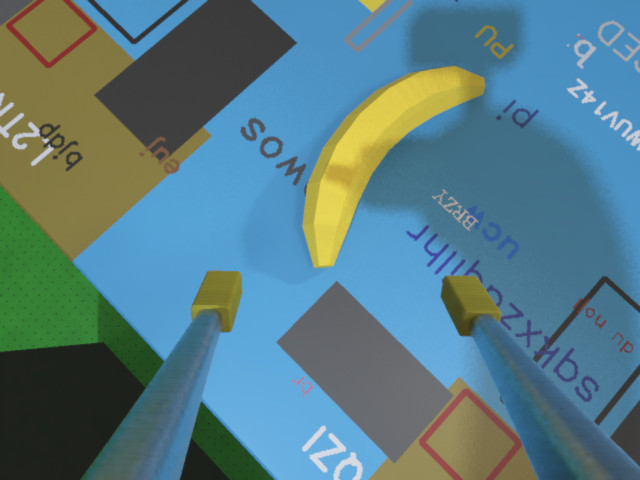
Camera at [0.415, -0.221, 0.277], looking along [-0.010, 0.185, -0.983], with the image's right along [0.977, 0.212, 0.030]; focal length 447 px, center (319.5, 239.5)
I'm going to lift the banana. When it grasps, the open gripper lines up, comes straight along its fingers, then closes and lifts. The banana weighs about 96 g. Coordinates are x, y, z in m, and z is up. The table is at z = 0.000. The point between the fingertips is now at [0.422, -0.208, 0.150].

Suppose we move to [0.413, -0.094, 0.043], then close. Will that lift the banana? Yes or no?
No

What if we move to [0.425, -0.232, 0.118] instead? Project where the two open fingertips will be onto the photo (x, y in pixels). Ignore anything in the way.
[246, 361] and [410, 363]

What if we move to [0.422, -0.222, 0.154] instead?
[227, 333] and [437, 336]
